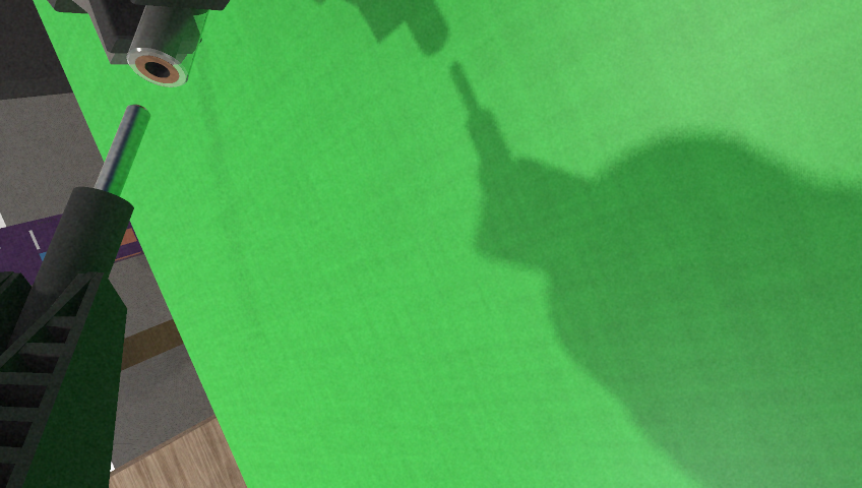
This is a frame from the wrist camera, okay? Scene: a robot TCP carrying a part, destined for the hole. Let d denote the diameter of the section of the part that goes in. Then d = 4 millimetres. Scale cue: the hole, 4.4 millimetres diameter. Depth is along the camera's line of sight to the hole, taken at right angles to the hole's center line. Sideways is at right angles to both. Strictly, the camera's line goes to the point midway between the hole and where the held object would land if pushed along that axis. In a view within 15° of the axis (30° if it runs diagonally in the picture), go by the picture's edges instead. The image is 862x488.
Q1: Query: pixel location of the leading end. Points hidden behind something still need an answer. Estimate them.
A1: (140, 108)
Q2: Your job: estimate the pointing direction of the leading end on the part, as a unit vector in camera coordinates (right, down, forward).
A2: [0.15, -0.92, 0.35]
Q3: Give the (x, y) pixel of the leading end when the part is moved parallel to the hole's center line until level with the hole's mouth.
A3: (155, 64)
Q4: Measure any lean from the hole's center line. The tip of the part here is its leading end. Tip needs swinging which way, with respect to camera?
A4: Away from the camera.
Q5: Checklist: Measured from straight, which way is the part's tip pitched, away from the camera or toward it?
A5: The tip is pitched 4° toward the camera.
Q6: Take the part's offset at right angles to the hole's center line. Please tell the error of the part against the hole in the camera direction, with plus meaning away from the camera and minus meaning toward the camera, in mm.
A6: -1.2 mm
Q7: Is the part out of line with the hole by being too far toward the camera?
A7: Yes
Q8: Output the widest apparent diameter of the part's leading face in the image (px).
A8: 18 px
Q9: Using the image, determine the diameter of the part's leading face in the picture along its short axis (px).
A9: 7 px
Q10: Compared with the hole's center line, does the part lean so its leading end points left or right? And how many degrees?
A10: Right, 2°
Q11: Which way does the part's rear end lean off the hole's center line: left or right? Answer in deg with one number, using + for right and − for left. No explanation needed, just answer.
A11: -2
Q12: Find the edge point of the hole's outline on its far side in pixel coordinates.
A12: (155, 75)
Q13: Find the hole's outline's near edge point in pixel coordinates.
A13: (159, 63)
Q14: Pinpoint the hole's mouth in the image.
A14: (157, 69)
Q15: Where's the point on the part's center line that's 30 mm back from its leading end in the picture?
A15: (77, 267)
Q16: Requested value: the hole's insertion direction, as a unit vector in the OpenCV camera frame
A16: [0.08, -0.91, 0.40]
